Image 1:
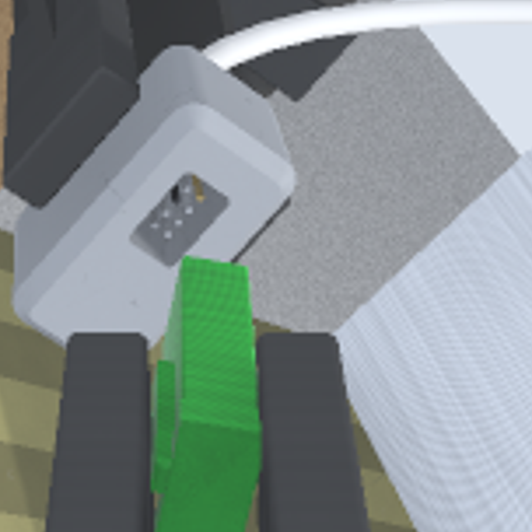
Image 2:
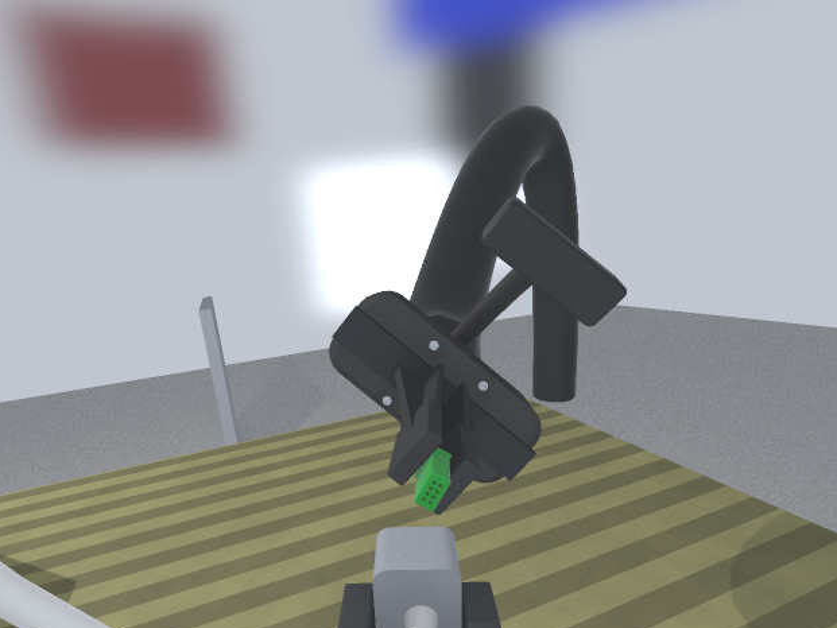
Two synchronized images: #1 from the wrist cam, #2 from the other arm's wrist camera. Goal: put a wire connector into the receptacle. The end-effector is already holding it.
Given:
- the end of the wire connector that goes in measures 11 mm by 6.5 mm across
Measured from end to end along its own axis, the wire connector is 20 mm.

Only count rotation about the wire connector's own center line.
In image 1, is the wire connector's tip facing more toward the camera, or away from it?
away
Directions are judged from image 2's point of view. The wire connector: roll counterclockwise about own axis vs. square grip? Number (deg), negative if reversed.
+12
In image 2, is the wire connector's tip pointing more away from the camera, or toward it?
toward
